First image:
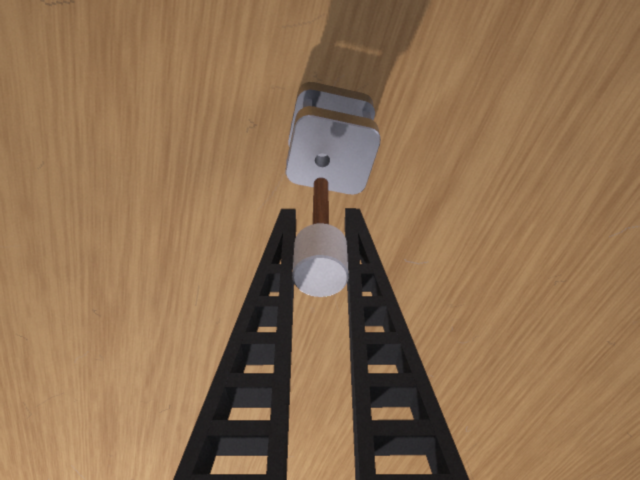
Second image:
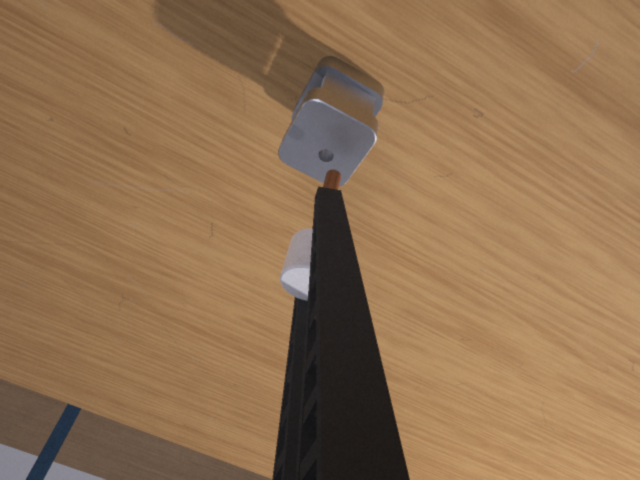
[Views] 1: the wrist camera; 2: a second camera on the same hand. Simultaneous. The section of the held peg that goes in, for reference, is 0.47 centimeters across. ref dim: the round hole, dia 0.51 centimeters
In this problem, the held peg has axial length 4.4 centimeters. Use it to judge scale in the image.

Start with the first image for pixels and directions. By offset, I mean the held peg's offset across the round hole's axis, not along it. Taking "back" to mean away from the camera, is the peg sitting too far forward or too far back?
too far back
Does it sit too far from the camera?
Yes.
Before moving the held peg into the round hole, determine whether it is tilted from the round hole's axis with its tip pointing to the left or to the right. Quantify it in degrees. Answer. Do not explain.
0 degrees
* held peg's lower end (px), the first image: (321, 183)
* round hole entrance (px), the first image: (322, 160)
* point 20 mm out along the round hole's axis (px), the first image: (322, 193)
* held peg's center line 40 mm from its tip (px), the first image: (320, 266)
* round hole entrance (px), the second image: (325, 155)
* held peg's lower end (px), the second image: (333, 175)
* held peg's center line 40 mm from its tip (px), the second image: (309, 272)
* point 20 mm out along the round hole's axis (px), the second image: (314, 195)
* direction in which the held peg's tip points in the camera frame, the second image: [0.17, -0.71, 0.68]
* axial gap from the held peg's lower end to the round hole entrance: 7.9 mm
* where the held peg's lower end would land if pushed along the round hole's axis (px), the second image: (337, 160)
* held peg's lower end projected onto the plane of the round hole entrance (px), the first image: (320, 171)
